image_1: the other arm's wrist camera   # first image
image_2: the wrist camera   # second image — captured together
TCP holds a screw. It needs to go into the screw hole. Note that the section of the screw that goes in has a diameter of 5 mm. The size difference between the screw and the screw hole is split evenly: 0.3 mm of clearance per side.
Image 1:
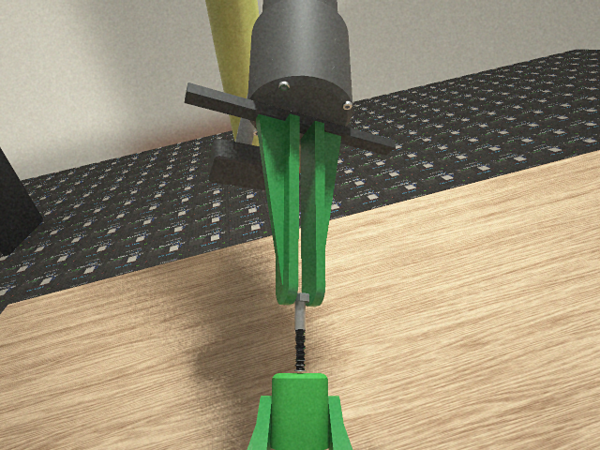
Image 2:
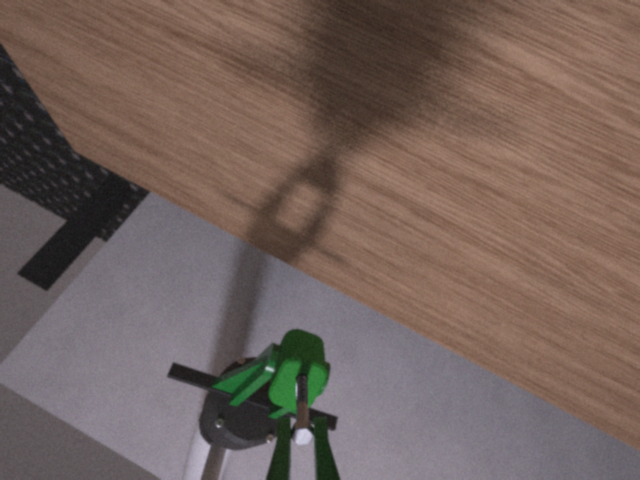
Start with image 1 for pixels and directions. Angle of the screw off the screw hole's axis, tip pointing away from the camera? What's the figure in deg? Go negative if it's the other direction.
0
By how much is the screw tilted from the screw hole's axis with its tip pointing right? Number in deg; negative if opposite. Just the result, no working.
0
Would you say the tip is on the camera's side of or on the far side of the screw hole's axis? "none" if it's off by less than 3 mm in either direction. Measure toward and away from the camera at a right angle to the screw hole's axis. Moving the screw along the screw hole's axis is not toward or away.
none
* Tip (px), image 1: (300, 371)
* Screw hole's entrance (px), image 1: (300, 373)
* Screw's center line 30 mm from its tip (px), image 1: (300, 297)
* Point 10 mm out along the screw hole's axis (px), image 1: (300, 347)
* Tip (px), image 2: (301, 379)
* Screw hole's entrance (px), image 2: (301, 378)
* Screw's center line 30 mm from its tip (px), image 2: (302, 433)
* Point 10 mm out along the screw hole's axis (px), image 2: (302, 394)
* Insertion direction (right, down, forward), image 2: [-0.05, -0.32, 0.95]
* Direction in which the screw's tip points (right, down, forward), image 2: [-0.05, -0.32, 0.95]
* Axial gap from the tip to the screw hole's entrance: 0.09 cm
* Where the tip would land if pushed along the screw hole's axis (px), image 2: (301, 378)
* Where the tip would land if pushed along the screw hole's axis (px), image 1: (300, 373)
